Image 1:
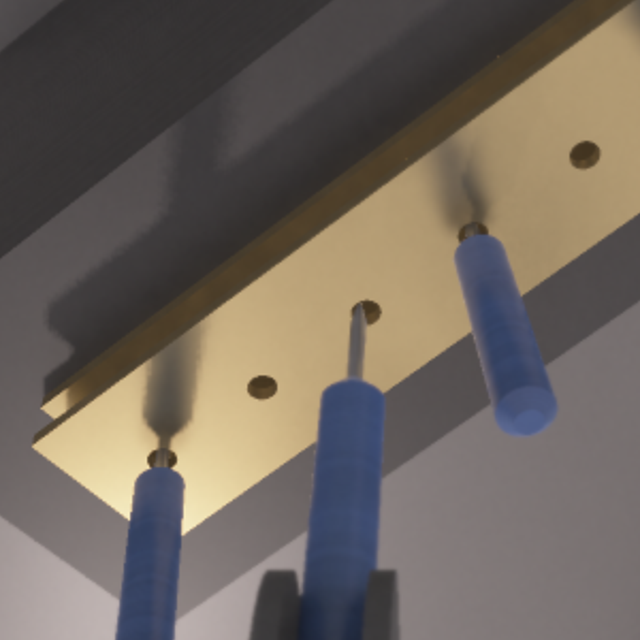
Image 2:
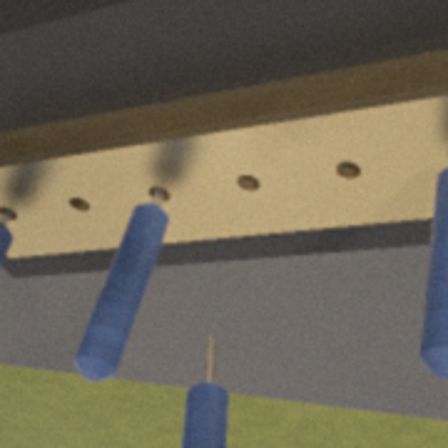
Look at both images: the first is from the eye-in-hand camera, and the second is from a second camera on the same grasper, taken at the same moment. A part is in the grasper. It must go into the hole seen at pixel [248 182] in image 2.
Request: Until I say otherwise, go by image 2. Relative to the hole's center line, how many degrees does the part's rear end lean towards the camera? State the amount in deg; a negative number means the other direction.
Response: +14.2

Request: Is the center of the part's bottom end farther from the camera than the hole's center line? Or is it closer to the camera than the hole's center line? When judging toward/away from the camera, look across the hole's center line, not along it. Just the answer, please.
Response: farther
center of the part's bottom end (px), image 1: [359, 303]
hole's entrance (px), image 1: [366, 313]
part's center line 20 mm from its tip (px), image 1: [350, 438]
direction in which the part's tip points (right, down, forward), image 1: [0.00, -0.65, 0.76]
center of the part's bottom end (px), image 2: [212, 334]
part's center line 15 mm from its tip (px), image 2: [207, 398]
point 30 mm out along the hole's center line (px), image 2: [210, 314]
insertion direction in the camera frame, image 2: [0.20, -0.78, 0.60]
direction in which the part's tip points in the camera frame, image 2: [0.00, -0.65, 0.76]
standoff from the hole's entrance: 23.8 mm
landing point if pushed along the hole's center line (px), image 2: [239, 238]
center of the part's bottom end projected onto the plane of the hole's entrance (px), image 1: [347, 207]

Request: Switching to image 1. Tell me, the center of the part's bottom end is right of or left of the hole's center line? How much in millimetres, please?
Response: 0.7 mm left
